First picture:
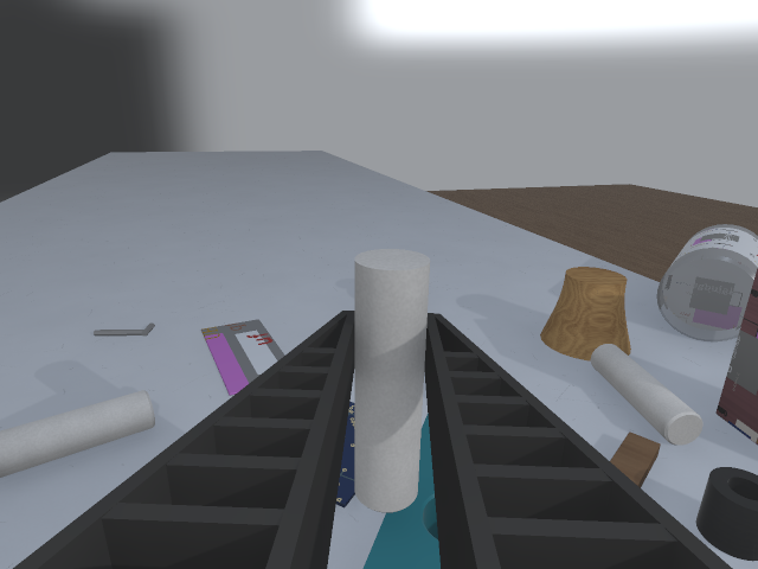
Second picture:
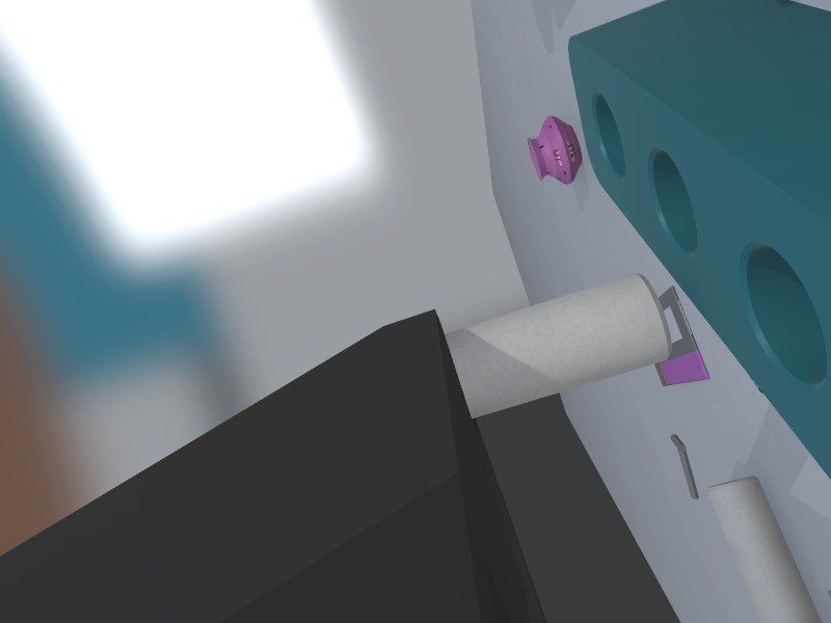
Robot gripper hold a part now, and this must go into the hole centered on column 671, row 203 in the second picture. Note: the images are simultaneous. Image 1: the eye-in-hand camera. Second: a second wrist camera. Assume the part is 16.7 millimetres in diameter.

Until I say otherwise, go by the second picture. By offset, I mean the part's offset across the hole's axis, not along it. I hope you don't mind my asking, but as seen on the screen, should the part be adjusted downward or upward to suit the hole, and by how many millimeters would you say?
Upward, 17 mm
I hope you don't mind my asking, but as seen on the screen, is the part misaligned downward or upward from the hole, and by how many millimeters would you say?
Downward, 17 mm
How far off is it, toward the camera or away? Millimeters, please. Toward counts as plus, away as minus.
-8 mm
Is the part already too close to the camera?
No
